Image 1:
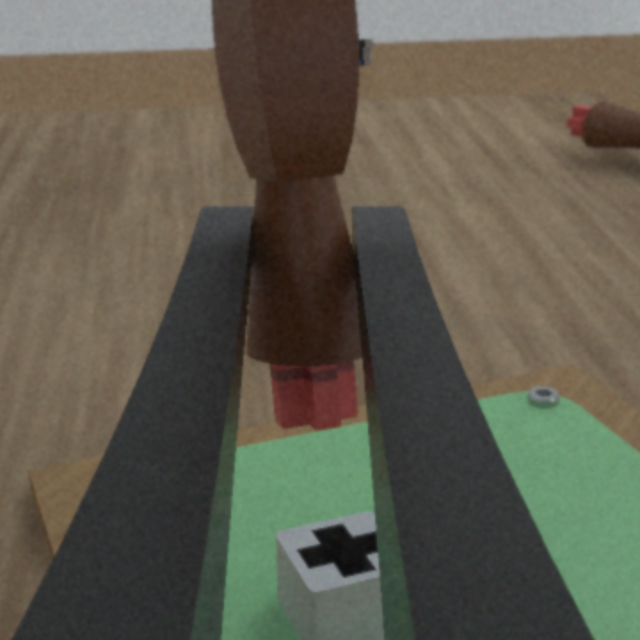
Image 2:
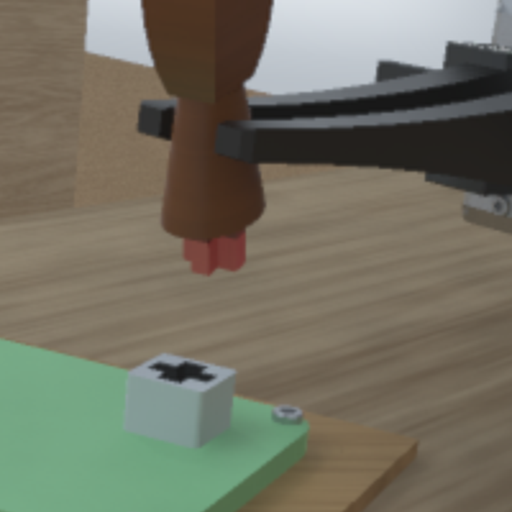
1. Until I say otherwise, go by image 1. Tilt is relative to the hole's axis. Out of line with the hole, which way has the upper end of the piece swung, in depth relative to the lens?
Away from the lens

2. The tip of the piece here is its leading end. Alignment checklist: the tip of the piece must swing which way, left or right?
left

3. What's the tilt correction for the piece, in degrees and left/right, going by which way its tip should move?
4.5° left

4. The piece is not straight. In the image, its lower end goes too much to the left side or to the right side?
right

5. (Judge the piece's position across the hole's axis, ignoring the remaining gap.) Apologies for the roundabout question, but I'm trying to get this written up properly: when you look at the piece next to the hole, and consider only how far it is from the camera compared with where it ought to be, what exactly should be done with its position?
Move it farther from the camera

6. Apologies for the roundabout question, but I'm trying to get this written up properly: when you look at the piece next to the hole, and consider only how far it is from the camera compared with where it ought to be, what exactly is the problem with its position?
It's too close to the camera

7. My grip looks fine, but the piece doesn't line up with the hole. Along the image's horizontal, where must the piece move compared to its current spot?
To the right of it.

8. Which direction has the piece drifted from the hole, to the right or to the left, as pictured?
It has drifted to the left.
